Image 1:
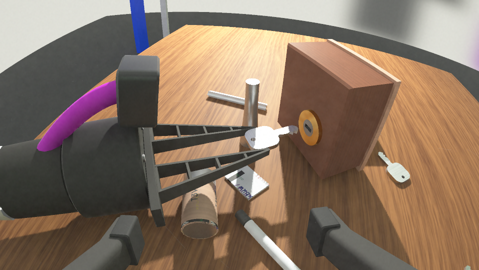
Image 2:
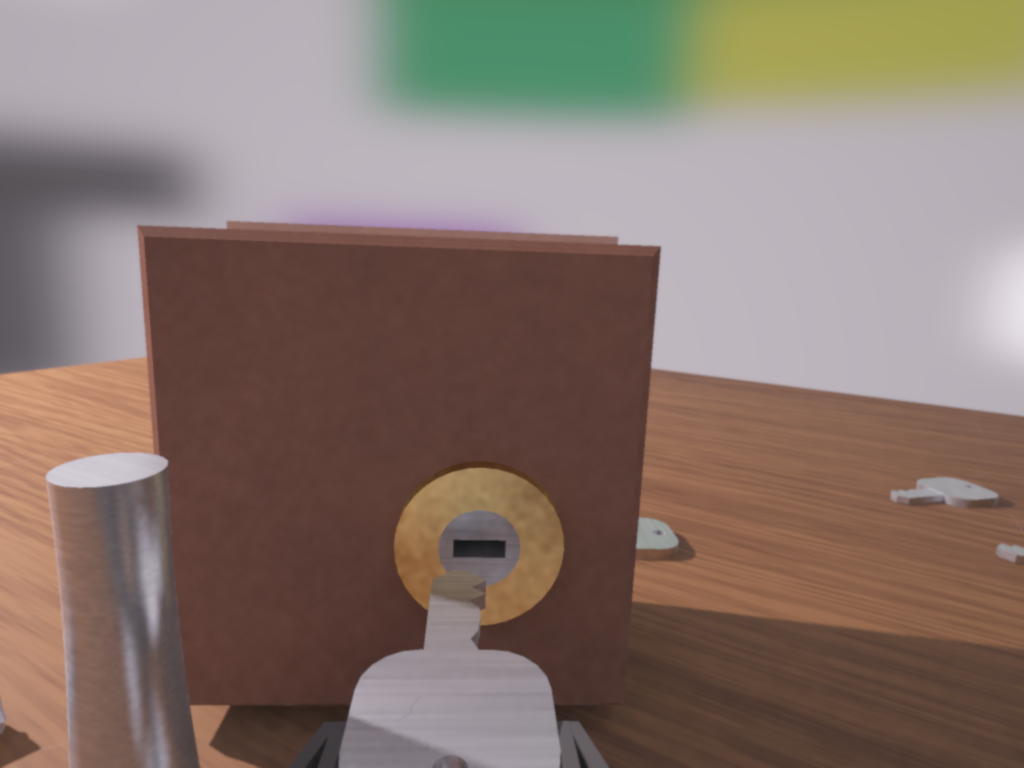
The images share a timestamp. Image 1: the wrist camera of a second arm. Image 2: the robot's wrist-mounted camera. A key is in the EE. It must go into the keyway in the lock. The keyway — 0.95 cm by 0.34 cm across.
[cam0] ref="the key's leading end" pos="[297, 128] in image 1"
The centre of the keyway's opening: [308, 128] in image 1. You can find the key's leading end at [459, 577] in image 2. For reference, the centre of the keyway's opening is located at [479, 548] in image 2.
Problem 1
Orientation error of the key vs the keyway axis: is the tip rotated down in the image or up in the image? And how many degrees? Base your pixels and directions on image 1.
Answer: Up, 3.1°
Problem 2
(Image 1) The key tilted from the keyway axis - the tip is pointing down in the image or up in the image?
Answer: Up
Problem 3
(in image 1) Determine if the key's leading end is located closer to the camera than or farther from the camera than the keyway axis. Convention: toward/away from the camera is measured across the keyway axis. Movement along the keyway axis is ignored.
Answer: Farther
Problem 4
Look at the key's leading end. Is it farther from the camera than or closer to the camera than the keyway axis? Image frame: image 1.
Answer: Farther
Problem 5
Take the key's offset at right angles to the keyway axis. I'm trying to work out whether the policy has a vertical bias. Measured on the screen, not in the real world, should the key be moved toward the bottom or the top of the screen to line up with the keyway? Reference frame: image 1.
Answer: Bottom
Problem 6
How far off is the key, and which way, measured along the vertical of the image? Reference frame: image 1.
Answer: 2 mm toward the top
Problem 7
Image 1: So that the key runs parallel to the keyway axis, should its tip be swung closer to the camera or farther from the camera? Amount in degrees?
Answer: Farther, 3.0°
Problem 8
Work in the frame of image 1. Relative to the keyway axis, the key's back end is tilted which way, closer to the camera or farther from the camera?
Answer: Farther
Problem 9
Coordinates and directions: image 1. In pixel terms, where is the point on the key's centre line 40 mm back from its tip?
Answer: [253, 141]
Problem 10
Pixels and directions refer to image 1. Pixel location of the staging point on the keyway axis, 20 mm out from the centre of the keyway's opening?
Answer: [287, 132]
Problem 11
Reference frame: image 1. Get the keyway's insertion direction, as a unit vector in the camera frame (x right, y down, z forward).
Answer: [0.94, -0.20, 0.28]
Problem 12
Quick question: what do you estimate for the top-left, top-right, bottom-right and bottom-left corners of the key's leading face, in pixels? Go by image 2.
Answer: [451, 570], [467, 570], [467, 584], [451, 584]
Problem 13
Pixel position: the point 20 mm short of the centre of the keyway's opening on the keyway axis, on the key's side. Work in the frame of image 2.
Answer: [480, 608]
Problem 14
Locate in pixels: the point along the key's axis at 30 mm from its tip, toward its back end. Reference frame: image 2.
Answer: [453, 712]
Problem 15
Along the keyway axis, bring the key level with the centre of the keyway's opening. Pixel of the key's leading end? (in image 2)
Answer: [460, 553]
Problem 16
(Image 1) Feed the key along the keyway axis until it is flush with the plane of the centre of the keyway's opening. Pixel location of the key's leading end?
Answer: [305, 126]
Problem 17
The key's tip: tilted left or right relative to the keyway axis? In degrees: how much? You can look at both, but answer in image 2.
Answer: 0.0°
